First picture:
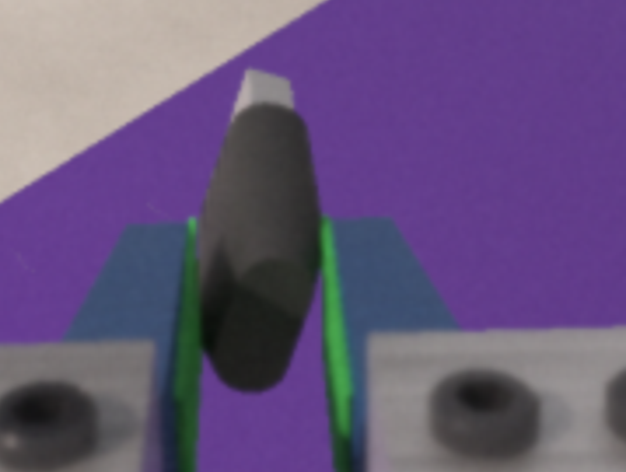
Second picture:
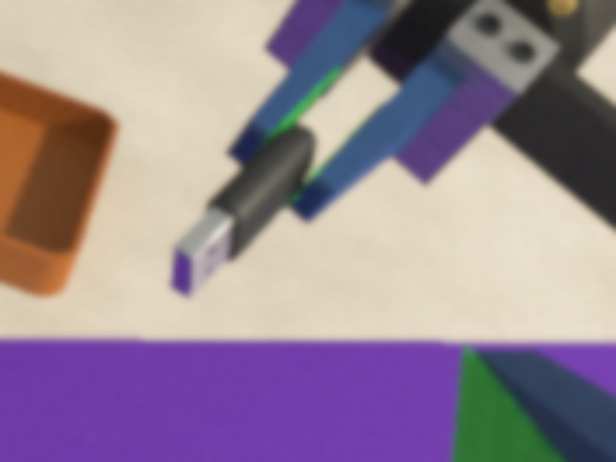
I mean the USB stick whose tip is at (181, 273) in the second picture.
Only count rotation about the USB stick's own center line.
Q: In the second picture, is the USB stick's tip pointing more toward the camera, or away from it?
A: Toward
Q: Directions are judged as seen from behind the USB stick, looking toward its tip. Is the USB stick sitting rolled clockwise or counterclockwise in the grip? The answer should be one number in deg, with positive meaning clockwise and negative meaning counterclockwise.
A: +19
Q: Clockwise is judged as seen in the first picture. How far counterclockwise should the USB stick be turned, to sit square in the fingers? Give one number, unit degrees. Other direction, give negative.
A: +19
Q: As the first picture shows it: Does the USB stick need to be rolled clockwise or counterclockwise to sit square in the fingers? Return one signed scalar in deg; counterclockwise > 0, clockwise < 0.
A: +19
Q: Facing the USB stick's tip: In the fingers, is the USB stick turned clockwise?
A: No
